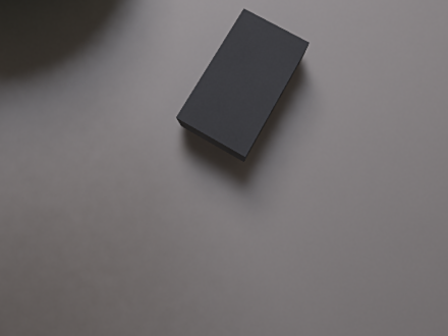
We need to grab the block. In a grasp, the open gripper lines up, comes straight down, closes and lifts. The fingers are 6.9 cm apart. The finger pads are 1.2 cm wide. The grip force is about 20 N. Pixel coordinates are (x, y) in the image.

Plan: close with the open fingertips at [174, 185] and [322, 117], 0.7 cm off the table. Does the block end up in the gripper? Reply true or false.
false
